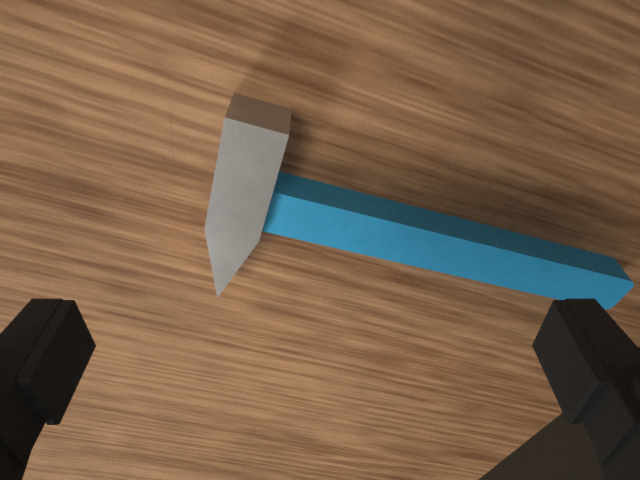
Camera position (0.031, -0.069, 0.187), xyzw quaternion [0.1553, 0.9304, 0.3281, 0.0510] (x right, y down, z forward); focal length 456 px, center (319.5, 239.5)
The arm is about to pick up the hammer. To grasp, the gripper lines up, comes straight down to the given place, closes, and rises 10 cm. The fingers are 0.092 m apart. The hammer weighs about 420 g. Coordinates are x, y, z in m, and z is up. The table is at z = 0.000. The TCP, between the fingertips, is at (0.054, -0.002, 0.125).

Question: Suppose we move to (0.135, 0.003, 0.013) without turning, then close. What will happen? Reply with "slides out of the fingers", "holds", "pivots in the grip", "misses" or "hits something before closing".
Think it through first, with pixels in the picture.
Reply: Open fingertips: (37, 172) and (249, 172)
Their height above the table: 0.013 m
Way in: a finger hits the hammer at (245, 174).
Answer: hits something before closing
